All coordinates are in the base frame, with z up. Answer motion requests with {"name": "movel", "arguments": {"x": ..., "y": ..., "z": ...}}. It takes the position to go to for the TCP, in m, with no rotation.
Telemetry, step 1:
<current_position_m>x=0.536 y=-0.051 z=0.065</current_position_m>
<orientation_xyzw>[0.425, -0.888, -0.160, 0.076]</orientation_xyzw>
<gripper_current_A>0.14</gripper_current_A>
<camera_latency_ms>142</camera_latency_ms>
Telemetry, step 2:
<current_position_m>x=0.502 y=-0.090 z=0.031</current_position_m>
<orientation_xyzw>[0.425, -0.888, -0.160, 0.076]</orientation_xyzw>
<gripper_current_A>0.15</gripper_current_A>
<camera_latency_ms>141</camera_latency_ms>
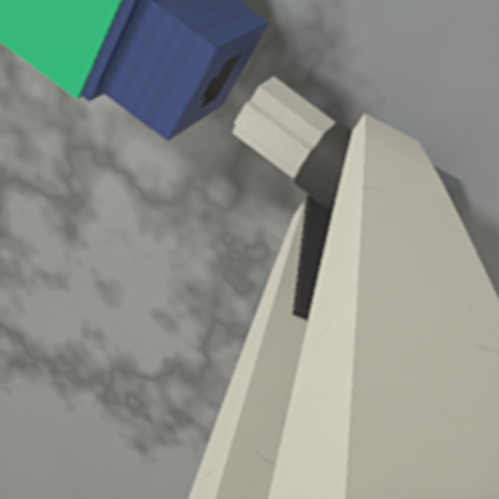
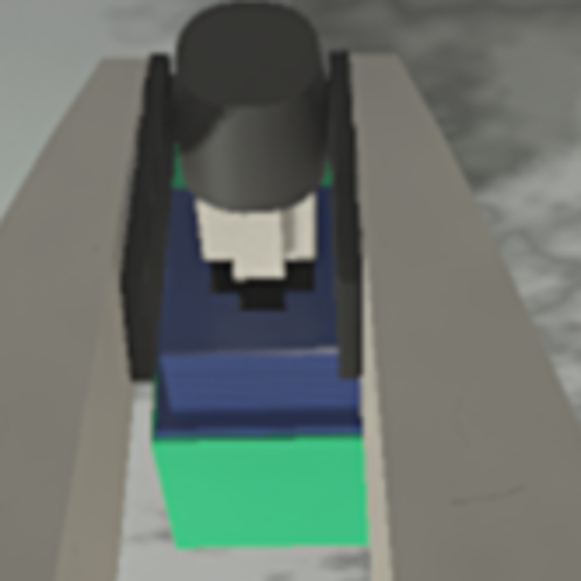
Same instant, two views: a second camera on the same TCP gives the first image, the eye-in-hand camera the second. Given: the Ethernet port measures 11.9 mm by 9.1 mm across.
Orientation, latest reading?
[0.425, -0.888, -0.160, 0.076]
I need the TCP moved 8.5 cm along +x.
{"name": "movel", "arguments": {"x": 0.587, "y": -0.090, "z": 0.031}}
